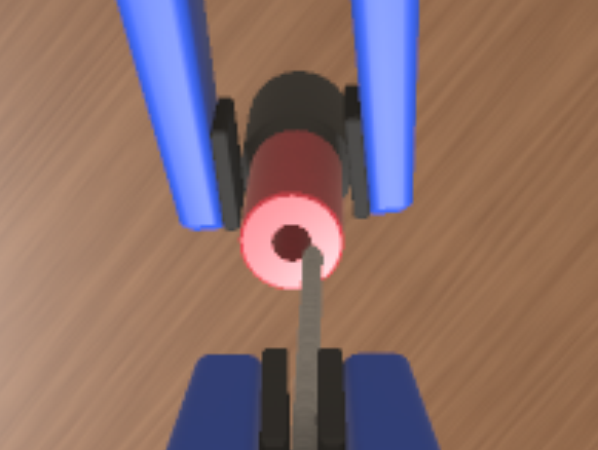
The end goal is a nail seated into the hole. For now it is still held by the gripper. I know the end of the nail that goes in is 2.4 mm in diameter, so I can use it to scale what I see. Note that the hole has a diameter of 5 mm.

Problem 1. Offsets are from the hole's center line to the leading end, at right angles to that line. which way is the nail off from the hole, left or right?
right
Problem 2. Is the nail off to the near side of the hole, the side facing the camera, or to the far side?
near
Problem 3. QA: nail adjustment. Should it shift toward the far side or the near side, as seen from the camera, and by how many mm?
Far side, 2.9 mm
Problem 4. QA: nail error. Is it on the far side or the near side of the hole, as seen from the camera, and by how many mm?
Near side, 2.9 mm
